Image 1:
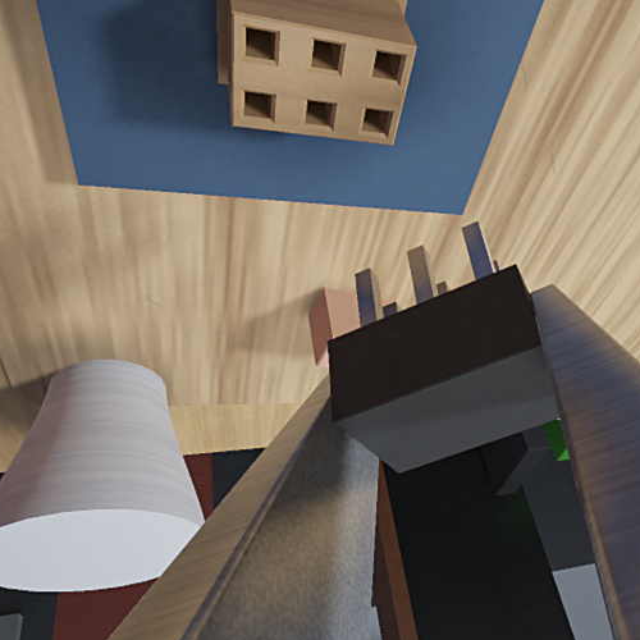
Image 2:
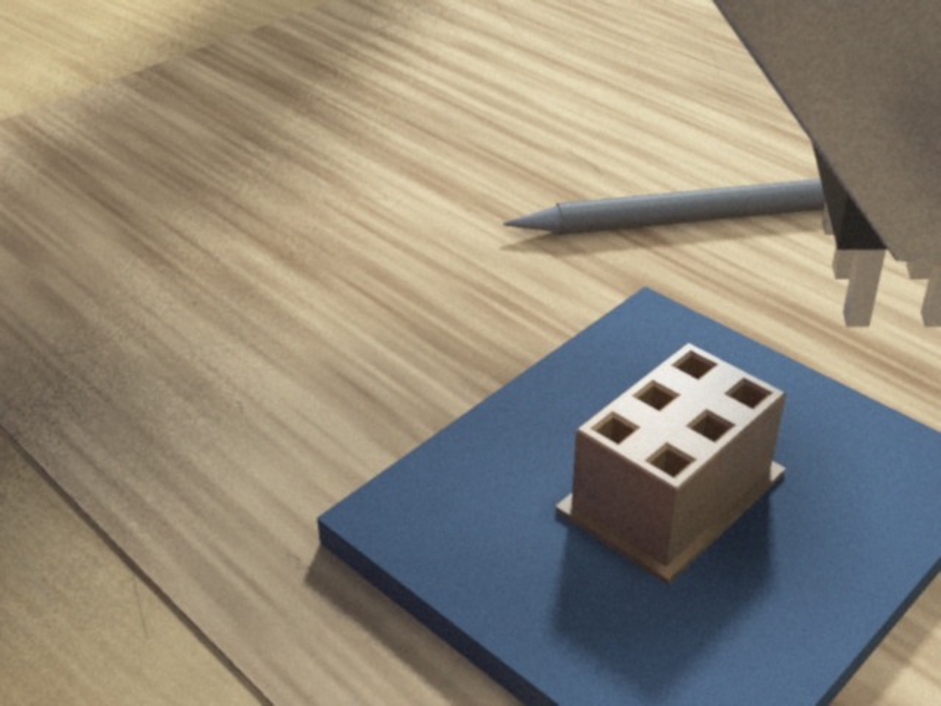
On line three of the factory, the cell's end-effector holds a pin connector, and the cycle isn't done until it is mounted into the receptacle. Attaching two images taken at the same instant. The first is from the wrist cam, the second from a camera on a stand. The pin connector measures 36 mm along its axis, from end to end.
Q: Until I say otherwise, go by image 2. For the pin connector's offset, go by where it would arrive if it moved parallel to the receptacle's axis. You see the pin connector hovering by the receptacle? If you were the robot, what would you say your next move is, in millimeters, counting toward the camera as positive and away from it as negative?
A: +10.3 mm
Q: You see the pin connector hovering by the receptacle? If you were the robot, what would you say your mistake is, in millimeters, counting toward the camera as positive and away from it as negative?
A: -10.3 mm
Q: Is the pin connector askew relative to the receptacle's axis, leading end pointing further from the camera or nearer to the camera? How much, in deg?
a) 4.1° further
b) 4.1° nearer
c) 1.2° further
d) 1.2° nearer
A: a
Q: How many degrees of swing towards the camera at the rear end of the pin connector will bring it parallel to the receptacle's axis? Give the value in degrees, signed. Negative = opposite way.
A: -4.1
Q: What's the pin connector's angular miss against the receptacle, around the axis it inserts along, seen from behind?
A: 38.9 degrees counterclockwise
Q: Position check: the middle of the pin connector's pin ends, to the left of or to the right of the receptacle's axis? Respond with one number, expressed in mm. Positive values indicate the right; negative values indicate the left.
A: +28.1
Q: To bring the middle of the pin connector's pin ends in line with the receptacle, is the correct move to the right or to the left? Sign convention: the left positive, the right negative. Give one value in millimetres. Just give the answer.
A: +28.1
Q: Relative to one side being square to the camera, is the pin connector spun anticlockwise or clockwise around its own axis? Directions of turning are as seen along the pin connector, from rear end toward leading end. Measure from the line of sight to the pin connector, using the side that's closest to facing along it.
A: Anticlockwise
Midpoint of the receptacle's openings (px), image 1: [322, 87]
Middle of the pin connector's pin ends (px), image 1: [430, 271]
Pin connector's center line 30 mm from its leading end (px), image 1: [454, 388]
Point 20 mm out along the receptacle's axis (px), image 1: [336, 147]
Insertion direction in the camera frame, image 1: [-0.24, -0.80, 0.54]
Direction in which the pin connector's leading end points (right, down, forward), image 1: [-0.17, -0.80, 0.57]
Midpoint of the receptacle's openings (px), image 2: [683, 410]
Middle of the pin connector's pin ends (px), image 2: [881, 272]
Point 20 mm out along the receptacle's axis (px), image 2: [695, 322]
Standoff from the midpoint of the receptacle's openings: 29.2 mm
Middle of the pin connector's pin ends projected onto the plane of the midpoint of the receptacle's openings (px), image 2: [847, 404]
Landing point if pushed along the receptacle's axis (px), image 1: [402, 185]
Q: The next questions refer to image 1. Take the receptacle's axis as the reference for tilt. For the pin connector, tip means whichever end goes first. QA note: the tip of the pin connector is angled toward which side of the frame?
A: Right
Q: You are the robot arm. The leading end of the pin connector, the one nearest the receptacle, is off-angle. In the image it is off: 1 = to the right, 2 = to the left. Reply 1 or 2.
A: 1
